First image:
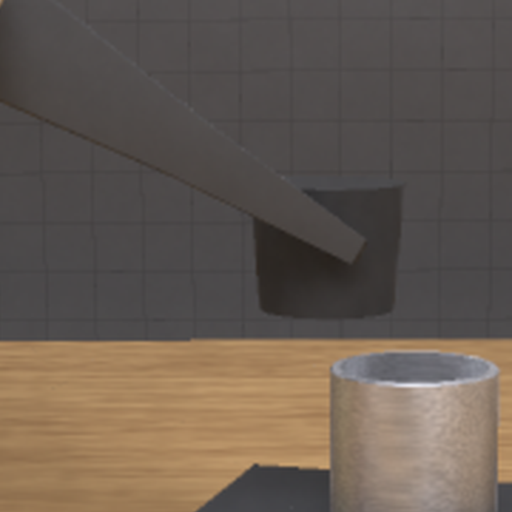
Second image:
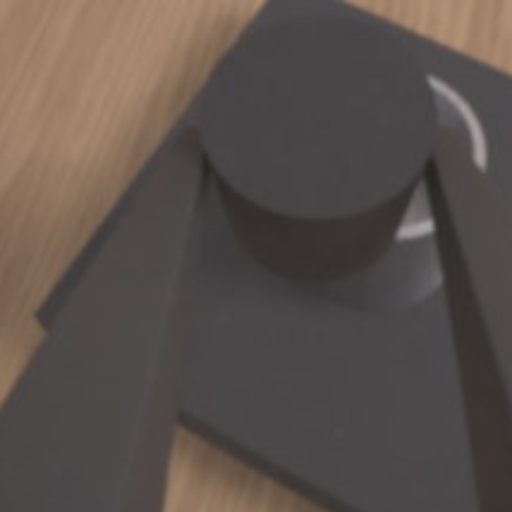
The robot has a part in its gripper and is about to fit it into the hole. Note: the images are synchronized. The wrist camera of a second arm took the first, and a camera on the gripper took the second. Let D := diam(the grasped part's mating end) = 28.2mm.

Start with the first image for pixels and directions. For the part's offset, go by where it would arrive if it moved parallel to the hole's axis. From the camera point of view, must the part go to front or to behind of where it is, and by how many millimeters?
To front, 8 mm

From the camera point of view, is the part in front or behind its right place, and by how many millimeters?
Behind, 8 mm

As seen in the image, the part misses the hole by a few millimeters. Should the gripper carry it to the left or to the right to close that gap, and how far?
To the right, 17 mm

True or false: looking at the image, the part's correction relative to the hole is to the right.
True
